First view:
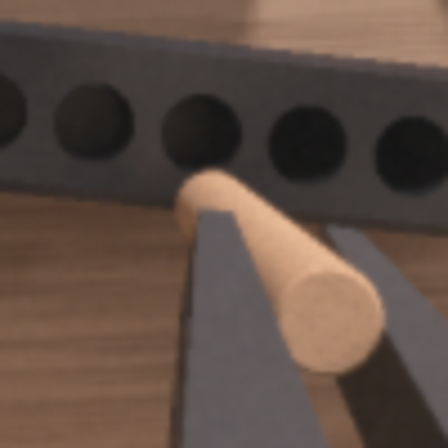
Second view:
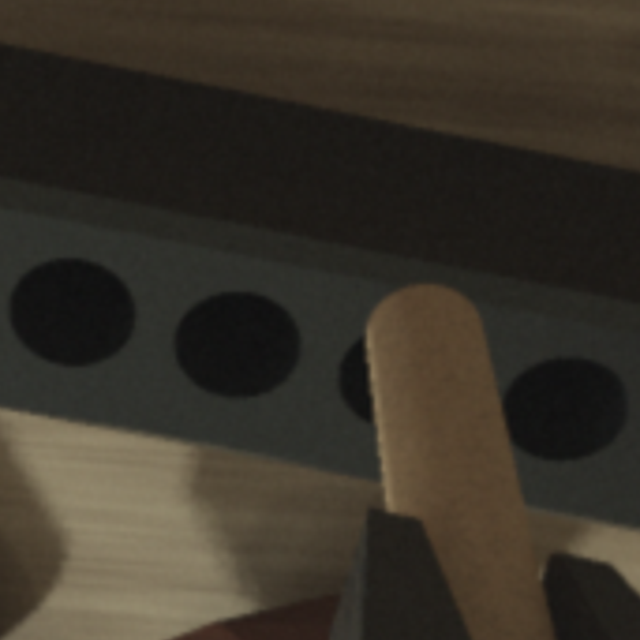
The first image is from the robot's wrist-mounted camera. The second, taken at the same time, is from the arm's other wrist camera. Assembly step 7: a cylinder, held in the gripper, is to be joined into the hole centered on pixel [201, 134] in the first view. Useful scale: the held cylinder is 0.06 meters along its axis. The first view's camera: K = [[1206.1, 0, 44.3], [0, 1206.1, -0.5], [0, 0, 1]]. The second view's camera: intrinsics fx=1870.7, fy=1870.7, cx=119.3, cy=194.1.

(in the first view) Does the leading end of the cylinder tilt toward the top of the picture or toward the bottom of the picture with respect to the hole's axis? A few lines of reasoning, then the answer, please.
Leading end at [211, 208]
50 mm back along its center line: [300, 294]
If it were straight, that would be at [301, 275]
The difference has a component of 19.3 px toward the bottom of the picture
At about 10.41 px/mm, that's 19.3 / 10.41 = 1.9 mm
Its tail end leans asin(1.9 / 50) = 2° that way, so its leading end points toward the top of the picture
Answer: Up
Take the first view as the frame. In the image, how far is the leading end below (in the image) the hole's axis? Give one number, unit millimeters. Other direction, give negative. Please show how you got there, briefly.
Leading end at [211, 208], hole at [201, 134]
Gap along the axis ≈ 7.2 mm
Pushed straight in, it lands at [202, 201]
Its miss has a component of 67.2 px toward the bottom of the picture
Scale that way ≈ 6.96 px/mm
Offset = 67.2 / 6.96 = 9.7 mm
Answer: +9.7
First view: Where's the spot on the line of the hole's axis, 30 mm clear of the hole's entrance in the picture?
[243, 151]
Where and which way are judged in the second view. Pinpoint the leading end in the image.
[423, 332]
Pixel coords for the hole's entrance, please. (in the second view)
[401, 377]
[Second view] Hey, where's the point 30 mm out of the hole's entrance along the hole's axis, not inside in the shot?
[429, 590]
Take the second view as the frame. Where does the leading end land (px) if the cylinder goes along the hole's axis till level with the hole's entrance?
[417, 289]
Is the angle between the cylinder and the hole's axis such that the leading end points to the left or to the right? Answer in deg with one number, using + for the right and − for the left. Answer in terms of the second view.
-1
